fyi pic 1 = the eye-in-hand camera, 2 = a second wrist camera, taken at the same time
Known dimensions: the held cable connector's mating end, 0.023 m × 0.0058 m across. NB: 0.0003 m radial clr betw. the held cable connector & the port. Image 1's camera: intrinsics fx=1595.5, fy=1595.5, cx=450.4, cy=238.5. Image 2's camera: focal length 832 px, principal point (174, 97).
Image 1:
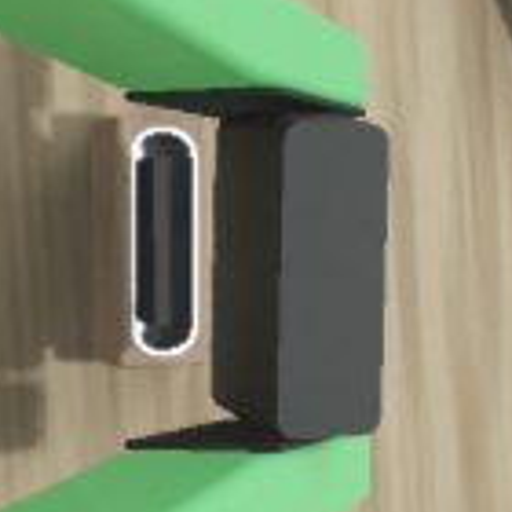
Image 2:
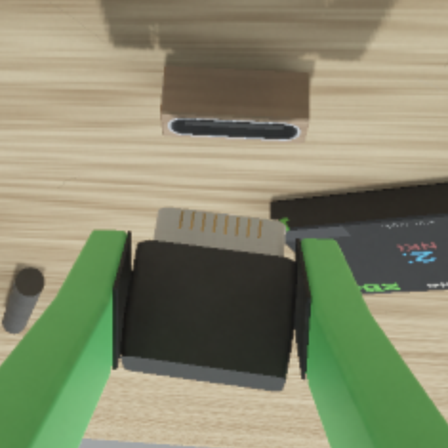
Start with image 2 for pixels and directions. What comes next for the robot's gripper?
Tilt the held cable connector's tail end 4 degrees right and 4 degrees away from the camera, pivoting on its leading end. Move the held cable connector 1.4 mm right and 2.0 mm towards the camera. Then push it straight in.
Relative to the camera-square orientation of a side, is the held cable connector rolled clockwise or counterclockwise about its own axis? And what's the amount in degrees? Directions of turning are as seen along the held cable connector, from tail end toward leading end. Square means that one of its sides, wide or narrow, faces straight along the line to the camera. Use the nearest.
1 degree counterclockwise
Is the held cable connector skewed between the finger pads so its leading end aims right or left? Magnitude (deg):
5 degrees right
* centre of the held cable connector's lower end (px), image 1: (238, 255)
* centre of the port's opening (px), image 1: (164, 241)
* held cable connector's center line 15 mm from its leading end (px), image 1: (286, 268)
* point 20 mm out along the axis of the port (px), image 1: (230, 242)
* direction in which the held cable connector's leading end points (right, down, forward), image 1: [-0.41, -0.07, 0.91]
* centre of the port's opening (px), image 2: (233, 129)
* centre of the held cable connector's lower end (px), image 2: (221, 219)
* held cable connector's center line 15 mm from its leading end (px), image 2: (211, 300)
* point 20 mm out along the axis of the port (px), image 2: (228, 231)
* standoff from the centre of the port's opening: 17.2 mm
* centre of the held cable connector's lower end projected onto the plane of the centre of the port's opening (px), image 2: (226, 133)
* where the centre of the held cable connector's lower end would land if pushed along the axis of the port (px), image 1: (182, 253)
